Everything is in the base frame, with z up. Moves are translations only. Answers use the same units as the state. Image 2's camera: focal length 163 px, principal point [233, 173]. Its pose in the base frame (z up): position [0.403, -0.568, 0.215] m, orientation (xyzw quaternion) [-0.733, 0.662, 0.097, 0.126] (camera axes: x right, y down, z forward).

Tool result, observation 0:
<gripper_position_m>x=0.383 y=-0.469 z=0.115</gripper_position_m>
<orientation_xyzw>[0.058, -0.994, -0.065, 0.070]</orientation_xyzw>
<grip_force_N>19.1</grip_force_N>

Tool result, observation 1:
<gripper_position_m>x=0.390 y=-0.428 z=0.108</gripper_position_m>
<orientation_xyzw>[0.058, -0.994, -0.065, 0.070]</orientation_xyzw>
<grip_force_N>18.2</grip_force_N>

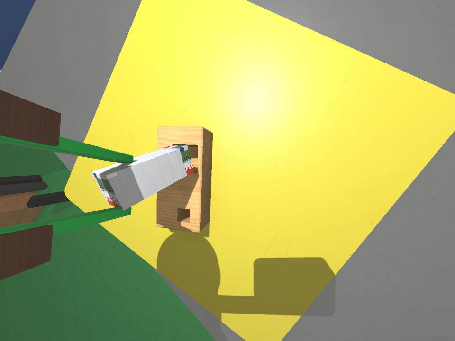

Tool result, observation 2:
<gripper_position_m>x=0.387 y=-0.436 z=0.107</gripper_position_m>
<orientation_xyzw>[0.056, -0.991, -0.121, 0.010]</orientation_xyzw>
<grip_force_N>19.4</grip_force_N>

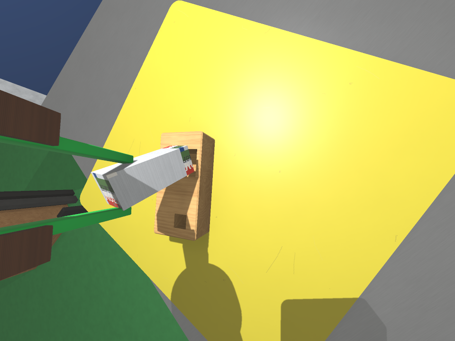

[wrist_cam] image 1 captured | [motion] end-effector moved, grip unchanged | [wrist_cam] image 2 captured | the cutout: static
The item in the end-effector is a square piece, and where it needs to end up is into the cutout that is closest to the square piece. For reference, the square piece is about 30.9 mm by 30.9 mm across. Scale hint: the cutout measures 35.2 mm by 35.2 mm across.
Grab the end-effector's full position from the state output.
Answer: x=0.387 y=-0.436 z=0.107
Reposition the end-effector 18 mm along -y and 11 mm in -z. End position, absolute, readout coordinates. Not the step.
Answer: x=0.387 y=-0.454 z=0.096
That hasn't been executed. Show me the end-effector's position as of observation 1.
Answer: x=0.390 y=-0.428 z=0.108
